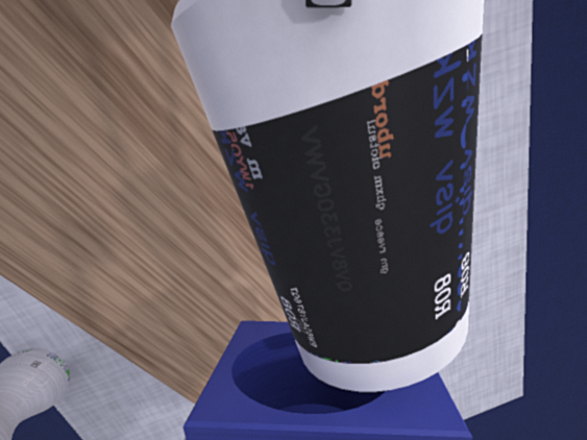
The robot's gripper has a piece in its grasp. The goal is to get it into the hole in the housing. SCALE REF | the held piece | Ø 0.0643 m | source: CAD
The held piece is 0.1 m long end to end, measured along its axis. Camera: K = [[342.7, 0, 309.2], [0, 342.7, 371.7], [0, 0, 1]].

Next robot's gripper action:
Swing the piece's back end 15° to the right and 14° away from the viewer, pivoting on its leading end. Move the piece 26.2 mm to the left and 3.2 mm toward the viewer. Then push it straight in.
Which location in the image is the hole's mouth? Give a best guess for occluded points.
[312, 364]
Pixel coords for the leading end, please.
[379, 334]
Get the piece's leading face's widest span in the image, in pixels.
156
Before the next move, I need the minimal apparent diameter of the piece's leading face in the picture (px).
97
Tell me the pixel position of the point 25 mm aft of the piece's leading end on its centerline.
[369, 279]
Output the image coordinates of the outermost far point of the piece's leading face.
[373, 293]
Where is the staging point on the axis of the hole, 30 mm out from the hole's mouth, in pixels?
[313, 295]
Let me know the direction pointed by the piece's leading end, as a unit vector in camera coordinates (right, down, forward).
[0.27, 0.69, 0.67]
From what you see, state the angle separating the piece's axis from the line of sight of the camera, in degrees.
51
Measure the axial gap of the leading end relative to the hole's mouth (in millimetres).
14.1
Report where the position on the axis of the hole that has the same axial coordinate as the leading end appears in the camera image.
[313, 333]
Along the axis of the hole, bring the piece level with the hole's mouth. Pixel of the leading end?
[375, 364]
